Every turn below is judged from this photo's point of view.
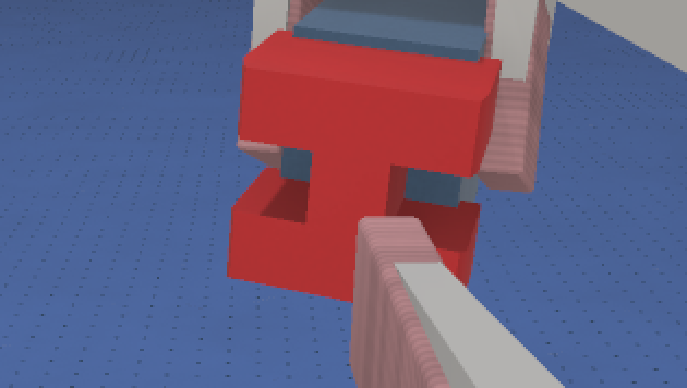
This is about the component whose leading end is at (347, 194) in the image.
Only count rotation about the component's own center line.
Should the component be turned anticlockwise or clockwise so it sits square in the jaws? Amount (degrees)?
6 deg anticlockwise

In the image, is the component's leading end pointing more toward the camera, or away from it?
toward

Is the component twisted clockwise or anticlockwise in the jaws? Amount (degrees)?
6 deg clockwise
